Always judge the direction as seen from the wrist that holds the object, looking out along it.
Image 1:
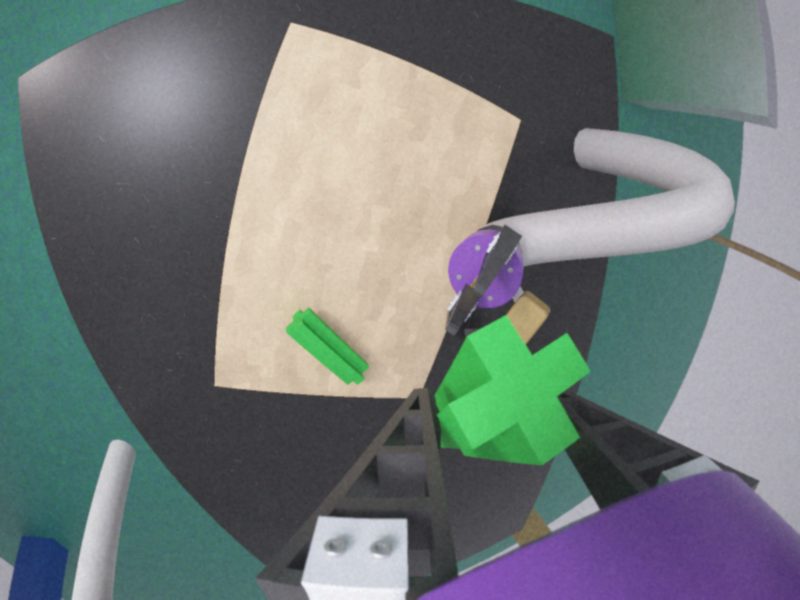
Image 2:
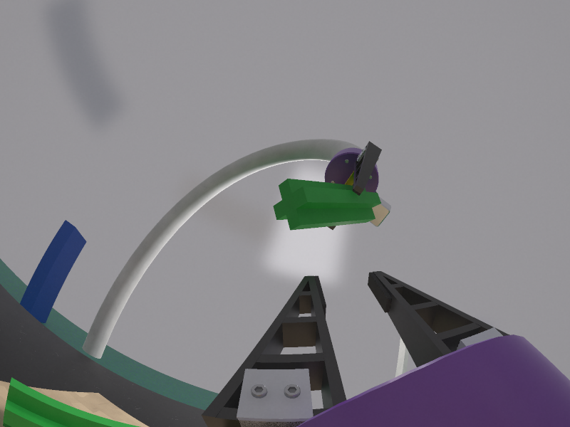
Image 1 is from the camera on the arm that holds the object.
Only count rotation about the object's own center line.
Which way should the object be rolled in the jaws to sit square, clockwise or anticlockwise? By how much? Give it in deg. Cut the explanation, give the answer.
Clockwise, 26 degrees

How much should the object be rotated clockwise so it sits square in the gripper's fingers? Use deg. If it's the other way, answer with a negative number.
26
